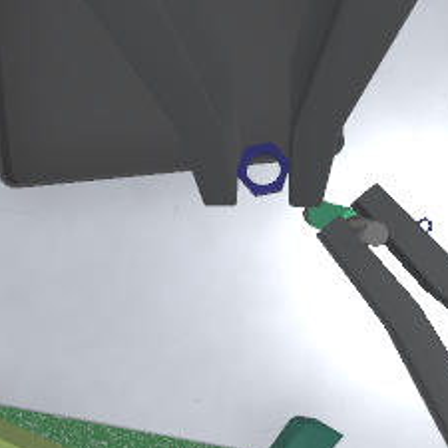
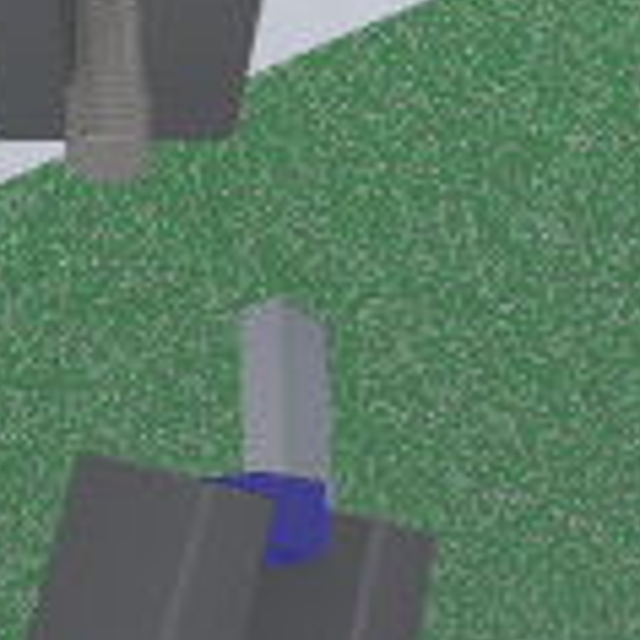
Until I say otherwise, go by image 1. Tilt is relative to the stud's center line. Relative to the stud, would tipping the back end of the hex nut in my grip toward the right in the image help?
Yes
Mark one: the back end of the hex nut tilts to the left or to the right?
left
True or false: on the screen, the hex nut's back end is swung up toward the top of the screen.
True
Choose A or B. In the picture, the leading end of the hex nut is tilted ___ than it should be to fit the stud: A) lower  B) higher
A
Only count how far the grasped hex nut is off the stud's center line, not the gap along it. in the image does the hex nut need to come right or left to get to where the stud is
right
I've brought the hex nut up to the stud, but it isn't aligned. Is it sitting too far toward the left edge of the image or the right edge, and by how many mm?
The left edge, 26.6 mm
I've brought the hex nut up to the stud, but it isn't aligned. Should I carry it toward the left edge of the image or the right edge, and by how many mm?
The right edge, 26.6 mm
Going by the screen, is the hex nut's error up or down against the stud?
The error is up on the screen.
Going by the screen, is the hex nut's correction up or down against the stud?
The correction is down on the screen.
